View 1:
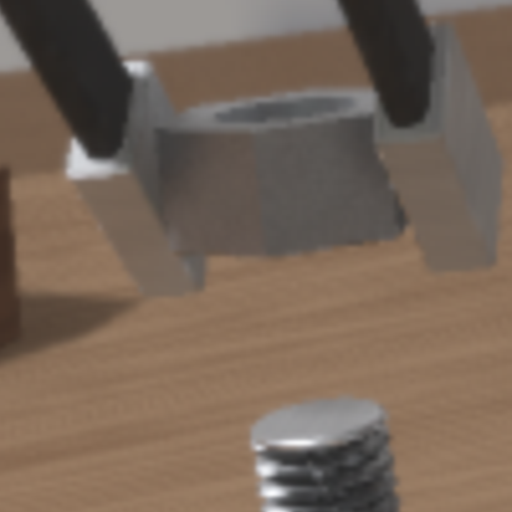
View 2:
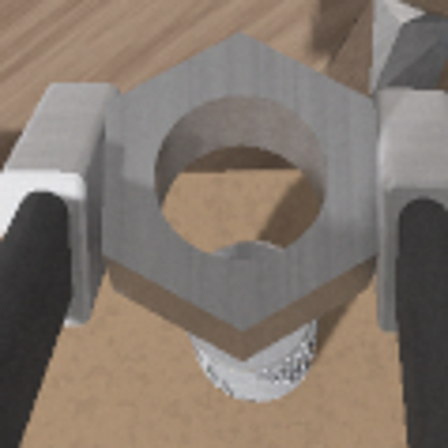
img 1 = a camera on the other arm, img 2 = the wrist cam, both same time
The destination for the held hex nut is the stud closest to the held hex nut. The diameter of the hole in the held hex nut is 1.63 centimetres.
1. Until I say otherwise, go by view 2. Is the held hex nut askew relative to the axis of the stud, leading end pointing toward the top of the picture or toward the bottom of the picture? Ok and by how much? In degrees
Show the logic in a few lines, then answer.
Leading end at (241, 219)
10 mm back along its center line: (241, 188)
If it were straight, that would be at (236, 192)
The difference has a component of 4.8 px toward the top of the picture
At about 10.05 px/mm, that's 4.8 / 10.05 = 0.5 mm
Its tail end leans asin(0.5 / 10) = 3° that way, so its leading end points toward the bottom of the picture
Answer: 3 degrees down
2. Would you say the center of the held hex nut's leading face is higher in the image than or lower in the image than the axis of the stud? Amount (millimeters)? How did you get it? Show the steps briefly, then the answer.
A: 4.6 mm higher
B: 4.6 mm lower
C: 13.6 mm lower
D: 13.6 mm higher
Leading end at (241, 219), stud at (249, 304)
Gap along the axis ≈ 20.3 mm
Pushed straight on, it lands at (249, 265)
Its miss has a component of 39.3 px toward the top of the picture
Scale that way ≈ 8.49 px/mm
Offset = 39.3 / 8.49 = 4.6 mm
Answer: A
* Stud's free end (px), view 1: (317, 418)
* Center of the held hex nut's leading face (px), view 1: (298, 231)
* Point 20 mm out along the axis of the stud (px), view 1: (288, 245)
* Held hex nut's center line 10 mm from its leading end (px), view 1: (288, 142)
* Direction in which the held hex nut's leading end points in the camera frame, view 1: [0.11, 0.96, 0.26]
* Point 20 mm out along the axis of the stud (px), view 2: (241, 264)
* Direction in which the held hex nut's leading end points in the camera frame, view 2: [-0.03, 0.35, 0.94]
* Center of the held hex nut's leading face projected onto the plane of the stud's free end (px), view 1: (326, 405)
